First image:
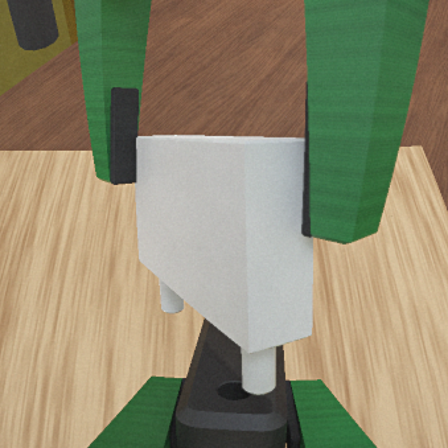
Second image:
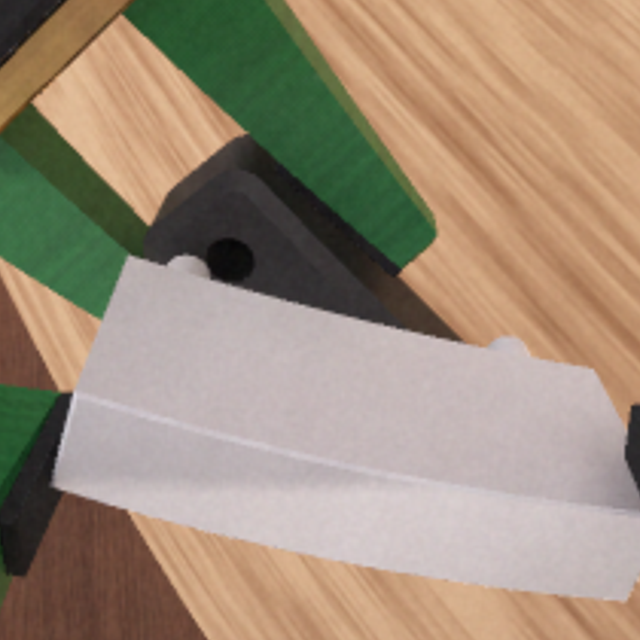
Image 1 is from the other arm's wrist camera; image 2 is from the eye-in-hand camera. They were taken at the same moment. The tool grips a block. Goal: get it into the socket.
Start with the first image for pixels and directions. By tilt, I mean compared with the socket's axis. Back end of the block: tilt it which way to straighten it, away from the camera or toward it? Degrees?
Toward the camera, 2°
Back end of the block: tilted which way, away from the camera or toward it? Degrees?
Away from the camera, 2°
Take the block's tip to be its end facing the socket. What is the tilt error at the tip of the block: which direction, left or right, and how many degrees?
Right, 2°
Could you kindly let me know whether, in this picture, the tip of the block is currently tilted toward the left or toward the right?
The tip is tilted toward the right.
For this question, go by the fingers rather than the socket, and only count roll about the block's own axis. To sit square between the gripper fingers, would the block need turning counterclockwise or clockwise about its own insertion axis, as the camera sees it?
Counterclockwise
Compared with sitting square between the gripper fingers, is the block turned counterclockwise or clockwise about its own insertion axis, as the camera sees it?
Clockwise
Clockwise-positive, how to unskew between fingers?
-16°
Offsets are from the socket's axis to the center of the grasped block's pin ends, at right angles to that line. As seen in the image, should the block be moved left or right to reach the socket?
Right
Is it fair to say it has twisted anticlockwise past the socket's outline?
Yes
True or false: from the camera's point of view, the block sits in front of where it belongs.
True
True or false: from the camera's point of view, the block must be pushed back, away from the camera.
True
